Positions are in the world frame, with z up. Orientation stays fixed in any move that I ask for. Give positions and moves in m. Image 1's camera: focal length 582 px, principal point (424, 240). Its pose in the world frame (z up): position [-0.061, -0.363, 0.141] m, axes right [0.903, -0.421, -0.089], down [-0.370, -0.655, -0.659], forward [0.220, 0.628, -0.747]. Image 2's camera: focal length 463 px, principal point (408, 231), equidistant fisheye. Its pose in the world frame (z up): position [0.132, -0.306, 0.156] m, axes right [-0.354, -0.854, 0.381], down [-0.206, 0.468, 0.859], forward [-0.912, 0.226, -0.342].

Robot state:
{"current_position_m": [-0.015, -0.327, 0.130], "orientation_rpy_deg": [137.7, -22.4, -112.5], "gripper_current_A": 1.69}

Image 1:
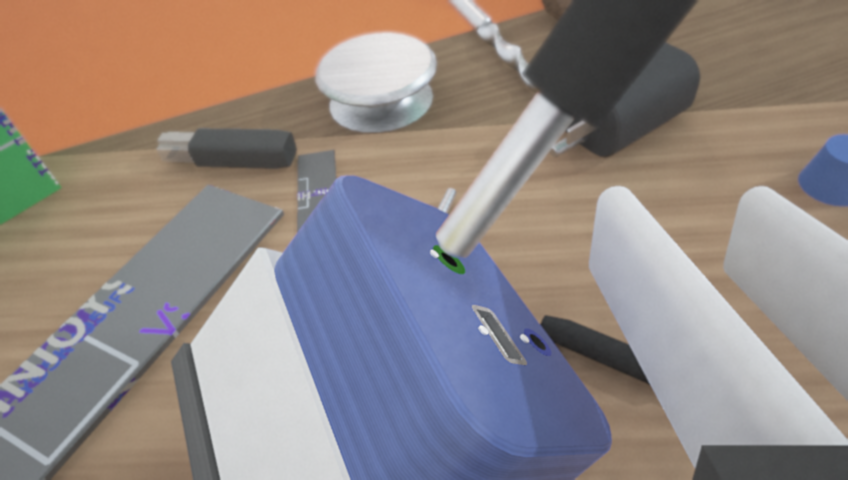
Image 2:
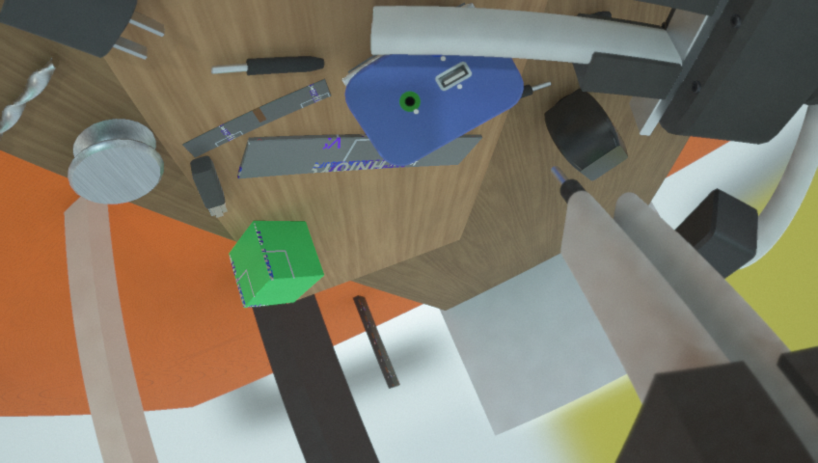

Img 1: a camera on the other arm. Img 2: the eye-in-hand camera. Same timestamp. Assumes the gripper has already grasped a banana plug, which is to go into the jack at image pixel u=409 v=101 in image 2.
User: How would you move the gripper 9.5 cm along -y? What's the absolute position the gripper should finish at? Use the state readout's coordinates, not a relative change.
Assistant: [-0.015, -0.422, 0.130]
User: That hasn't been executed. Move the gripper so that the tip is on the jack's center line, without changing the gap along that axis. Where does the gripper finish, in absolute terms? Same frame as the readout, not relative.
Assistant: [0.018, -0.289, 0.094]
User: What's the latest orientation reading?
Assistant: [137.7, -22.4, -112.5]
